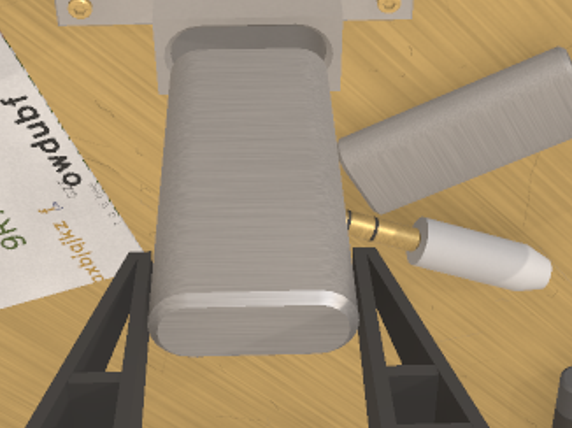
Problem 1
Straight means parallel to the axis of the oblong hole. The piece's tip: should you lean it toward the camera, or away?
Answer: toward

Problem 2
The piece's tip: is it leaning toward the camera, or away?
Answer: away

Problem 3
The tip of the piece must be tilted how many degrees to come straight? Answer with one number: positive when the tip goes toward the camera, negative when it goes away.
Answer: +7°
